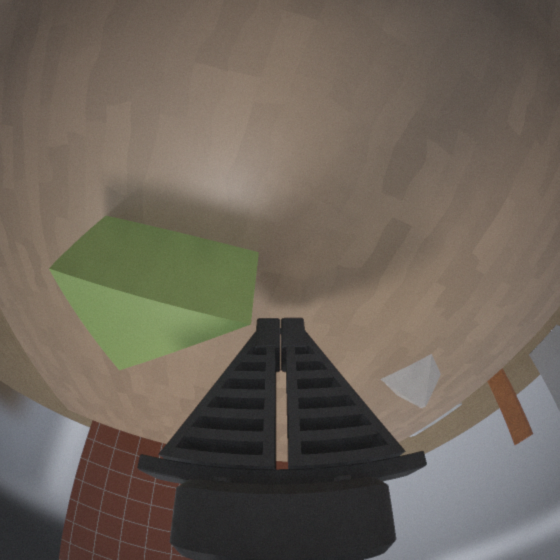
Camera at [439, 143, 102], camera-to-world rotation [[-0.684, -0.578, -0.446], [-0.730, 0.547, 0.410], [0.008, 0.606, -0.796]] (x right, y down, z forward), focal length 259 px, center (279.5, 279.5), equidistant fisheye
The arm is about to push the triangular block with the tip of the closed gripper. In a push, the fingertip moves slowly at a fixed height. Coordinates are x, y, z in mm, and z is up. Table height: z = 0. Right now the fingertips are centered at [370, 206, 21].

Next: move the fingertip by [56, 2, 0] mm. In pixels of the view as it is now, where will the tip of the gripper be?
[180, 263]

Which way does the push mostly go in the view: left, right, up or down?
left

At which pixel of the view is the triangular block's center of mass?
[147, 290]

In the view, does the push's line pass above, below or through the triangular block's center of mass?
Above it

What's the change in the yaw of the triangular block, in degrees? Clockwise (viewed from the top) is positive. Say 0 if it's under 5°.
-51
